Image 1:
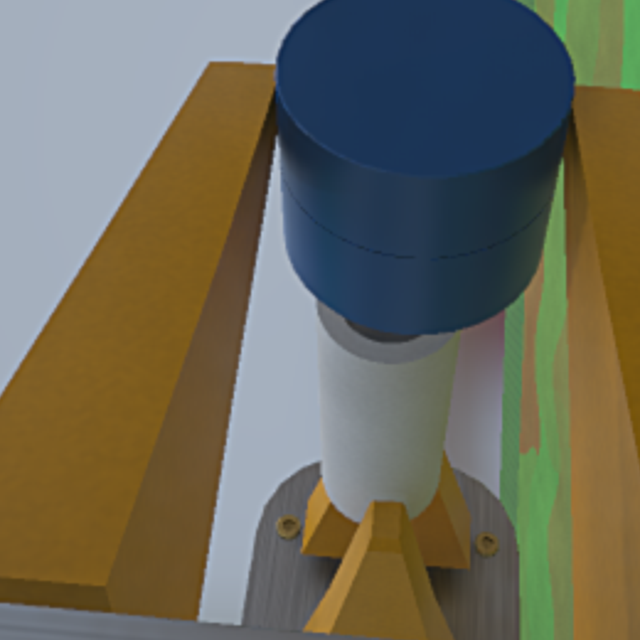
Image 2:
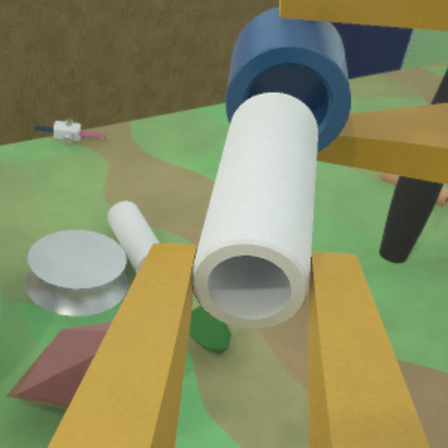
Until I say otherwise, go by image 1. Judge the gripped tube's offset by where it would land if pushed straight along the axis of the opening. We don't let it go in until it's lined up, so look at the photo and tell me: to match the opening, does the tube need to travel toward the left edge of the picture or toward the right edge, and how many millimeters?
Toward the right edge, 2.2 mm

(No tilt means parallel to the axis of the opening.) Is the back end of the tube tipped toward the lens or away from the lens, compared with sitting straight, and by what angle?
Away from the lens, 4°

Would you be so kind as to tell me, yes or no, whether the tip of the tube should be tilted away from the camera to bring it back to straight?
Yes

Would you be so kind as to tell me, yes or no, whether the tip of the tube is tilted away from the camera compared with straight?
No

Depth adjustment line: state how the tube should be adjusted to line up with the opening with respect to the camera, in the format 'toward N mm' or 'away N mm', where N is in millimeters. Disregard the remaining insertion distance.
toward 3.2 mm
